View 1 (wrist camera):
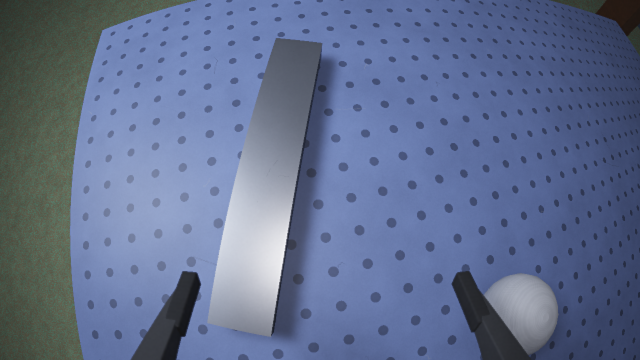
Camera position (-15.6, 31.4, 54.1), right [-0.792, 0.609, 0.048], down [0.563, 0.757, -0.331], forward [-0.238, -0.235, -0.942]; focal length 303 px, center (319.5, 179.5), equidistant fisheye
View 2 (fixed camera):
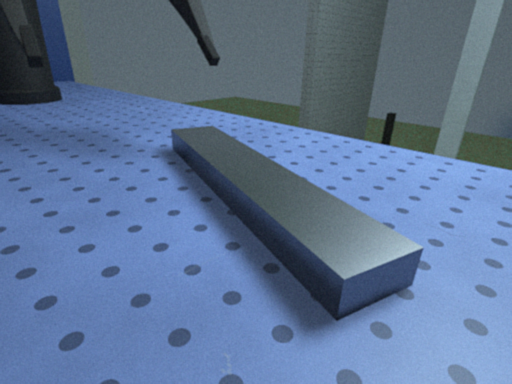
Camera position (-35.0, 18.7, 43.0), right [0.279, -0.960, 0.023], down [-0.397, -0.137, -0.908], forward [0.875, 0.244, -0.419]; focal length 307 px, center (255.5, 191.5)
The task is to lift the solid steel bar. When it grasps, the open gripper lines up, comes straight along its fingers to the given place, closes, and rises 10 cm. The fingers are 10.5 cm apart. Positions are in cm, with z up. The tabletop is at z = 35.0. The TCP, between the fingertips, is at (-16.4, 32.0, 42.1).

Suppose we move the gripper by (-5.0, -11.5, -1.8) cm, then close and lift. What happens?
The fingers miss it, and close on air.
